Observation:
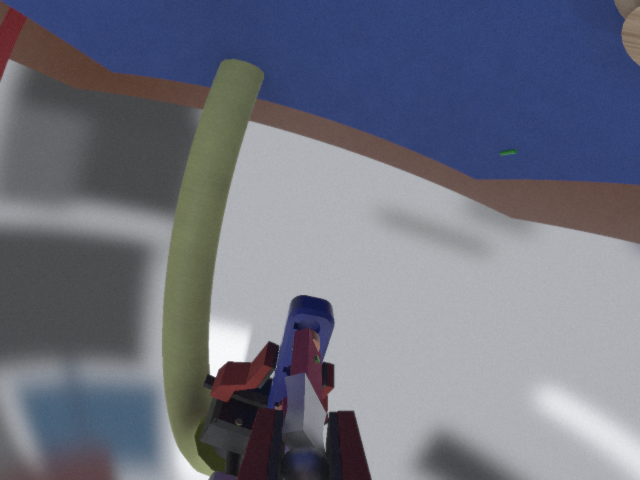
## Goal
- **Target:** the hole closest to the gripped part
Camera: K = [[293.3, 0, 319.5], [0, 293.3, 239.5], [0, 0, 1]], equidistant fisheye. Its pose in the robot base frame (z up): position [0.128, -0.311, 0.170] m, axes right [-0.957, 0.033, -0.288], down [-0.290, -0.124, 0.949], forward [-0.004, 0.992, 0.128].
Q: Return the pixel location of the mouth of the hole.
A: (308, 328)
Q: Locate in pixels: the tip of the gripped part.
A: (308, 336)
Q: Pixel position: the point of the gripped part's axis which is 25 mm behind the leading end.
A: (307, 372)
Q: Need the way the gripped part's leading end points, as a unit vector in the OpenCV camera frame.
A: [-0.02, -0.26, 0.96]
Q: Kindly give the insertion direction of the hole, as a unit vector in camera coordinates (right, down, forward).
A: [-0.03, -0.27, 0.96]
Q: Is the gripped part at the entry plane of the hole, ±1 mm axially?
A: no
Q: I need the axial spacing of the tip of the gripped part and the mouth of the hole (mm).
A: 11.5 mm
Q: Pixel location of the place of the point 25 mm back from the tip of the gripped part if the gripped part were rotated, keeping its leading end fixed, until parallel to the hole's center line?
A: (307, 372)
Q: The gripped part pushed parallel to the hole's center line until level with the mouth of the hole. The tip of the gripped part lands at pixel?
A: (308, 323)
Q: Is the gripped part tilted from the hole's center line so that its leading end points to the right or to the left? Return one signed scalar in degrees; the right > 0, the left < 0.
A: 0
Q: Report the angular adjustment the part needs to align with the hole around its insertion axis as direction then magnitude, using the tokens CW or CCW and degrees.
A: CW 33
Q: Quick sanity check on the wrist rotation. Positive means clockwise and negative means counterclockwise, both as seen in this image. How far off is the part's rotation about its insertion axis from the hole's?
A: -33°
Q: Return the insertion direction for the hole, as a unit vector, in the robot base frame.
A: [0.10, 0.99, -0.12]
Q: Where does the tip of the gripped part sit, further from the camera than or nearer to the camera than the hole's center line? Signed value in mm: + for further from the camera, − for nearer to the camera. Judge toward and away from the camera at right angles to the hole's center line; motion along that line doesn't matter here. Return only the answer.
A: -3.2
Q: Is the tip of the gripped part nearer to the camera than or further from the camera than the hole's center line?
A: nearer
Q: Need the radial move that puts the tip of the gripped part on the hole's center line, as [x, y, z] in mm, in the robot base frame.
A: [-0.8, 0.5, 3.0]
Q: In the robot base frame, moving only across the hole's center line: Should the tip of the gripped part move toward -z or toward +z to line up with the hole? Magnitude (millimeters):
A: +z, 3.0 mm
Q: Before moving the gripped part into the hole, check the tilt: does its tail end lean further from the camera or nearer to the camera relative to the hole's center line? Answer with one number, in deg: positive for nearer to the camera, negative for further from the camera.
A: 0
